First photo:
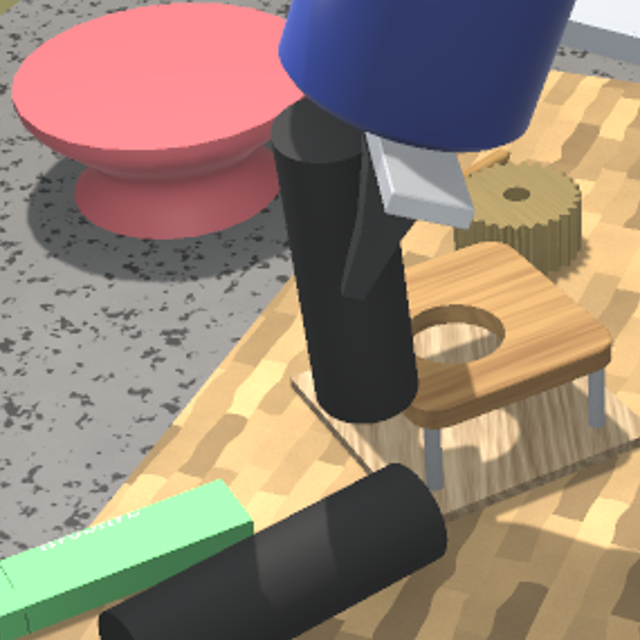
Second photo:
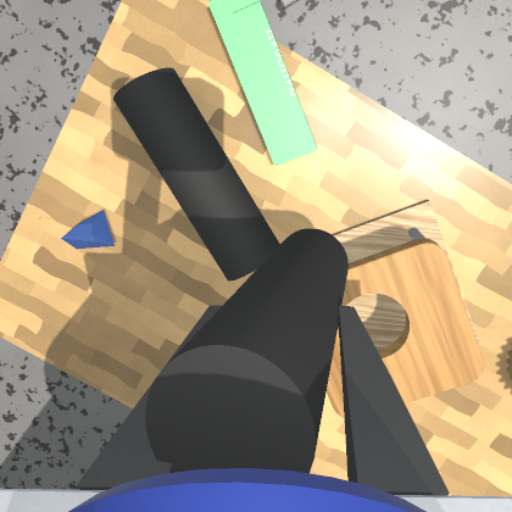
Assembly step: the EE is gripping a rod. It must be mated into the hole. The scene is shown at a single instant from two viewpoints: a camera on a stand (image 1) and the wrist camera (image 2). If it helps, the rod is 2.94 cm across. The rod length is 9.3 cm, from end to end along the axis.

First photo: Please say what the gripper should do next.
Swing the rod's tail end 3 degrees right and 8 degrees away from the camera, pivoting on its leading end. Move the rod 25.9 mm right and 29.2 mm away from the camera. Then guide it straight in.
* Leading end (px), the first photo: (366, 386)
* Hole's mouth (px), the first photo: (453, 333)
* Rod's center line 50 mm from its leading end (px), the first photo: (346, 254)
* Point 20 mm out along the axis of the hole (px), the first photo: (451, 277)
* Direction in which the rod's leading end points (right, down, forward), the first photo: [0.15, 0.76, 0.63]
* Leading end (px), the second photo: (311, 264)
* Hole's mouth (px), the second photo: (373, 326)
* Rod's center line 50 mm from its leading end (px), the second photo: (284, 317)
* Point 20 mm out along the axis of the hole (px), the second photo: (381, 355)
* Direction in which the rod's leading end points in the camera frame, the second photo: [0.17, -0.09, 0.98]
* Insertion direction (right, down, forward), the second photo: [0.04, -0.16, 0.99]
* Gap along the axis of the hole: 3.8 mm
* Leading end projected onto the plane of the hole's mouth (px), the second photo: (312, 260)
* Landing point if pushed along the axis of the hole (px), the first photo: (367, 397)
